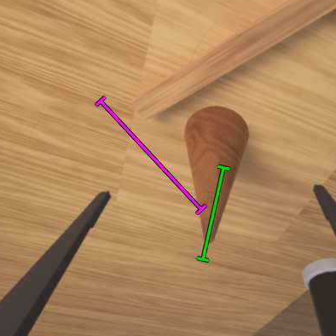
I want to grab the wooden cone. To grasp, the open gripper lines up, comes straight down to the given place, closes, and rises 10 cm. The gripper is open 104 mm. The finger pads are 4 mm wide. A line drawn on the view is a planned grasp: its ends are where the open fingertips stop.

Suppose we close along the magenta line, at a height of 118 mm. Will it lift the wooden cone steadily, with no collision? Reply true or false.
false
